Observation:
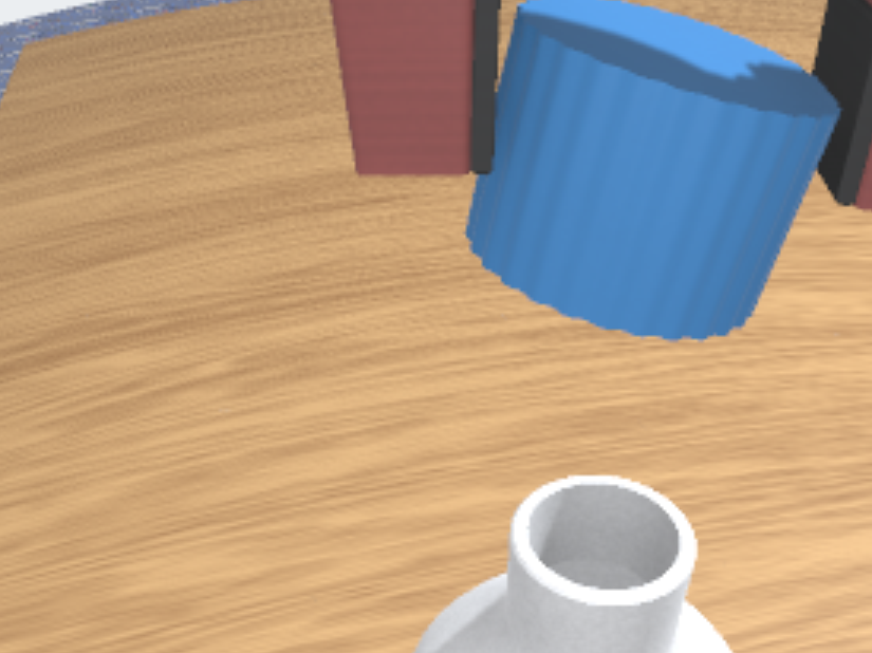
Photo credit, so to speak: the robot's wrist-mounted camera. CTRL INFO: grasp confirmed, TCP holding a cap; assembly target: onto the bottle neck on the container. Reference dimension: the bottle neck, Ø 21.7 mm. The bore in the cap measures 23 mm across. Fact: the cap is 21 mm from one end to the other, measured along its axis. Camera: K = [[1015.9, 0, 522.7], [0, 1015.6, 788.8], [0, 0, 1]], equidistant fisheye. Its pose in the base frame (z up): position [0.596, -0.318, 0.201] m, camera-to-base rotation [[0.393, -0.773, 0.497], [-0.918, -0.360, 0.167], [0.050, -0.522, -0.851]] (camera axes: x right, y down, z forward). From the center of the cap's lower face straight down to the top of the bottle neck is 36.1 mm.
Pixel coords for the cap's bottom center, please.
(613, 257)

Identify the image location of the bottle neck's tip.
(604, 533)

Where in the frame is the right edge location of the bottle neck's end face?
(693, 547)

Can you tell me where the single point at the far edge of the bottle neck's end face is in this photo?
(611, 476)

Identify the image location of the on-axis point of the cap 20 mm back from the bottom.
(678, 62)

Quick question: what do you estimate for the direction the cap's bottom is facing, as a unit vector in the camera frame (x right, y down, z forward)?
[-0.22, 0.52, 0.82]

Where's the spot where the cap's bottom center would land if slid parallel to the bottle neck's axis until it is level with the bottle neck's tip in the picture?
(578, 533)

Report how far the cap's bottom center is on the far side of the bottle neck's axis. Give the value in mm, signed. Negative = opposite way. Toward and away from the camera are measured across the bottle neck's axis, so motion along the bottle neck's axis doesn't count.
-1

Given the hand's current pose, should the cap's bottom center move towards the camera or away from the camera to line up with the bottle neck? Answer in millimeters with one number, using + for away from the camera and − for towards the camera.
+1

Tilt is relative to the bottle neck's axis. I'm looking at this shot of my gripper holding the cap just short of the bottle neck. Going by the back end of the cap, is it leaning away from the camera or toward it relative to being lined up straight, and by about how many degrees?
Away from the camera, 2°

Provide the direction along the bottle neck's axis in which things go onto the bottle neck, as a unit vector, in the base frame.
[0.00, 0.00, -1.00]

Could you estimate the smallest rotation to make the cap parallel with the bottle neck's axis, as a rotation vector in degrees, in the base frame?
[-9, -5, 0]

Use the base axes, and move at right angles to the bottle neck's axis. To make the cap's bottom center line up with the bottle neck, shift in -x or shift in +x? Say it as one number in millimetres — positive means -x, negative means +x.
-1

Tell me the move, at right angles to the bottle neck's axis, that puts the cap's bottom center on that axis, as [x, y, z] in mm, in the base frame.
[1.4, -2.7, 0.0]

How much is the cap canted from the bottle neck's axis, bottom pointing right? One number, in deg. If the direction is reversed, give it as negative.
-9

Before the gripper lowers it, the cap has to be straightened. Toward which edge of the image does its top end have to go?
Left

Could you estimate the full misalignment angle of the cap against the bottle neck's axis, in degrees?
10 degrees
